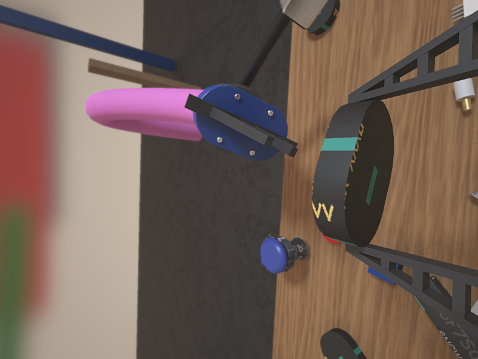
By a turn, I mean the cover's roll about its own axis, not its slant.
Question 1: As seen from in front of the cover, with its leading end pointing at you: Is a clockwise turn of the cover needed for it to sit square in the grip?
Yes

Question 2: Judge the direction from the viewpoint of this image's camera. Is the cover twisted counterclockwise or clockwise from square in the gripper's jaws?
Clockwise
